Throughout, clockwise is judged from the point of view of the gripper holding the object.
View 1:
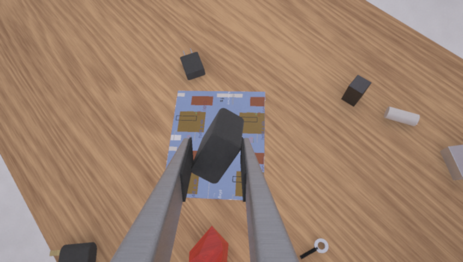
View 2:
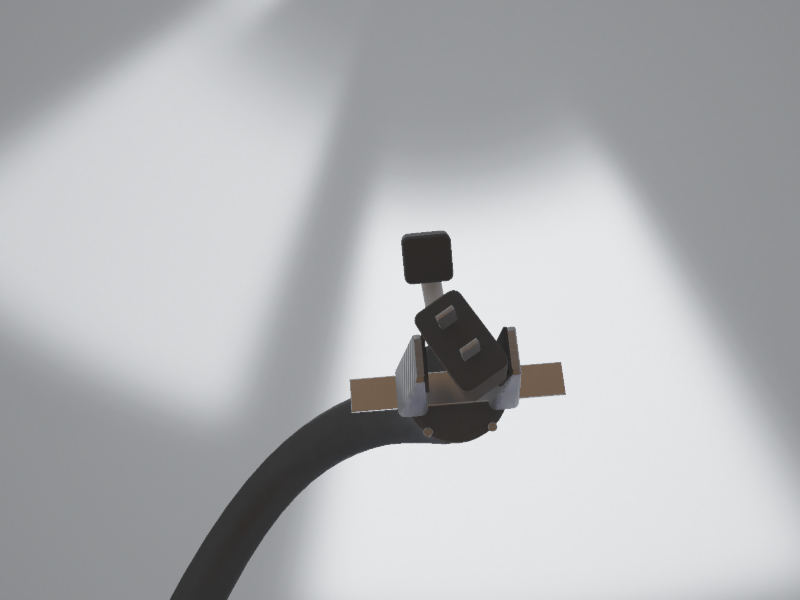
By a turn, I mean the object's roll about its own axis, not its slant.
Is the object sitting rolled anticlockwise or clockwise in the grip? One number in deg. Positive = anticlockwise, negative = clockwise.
-30
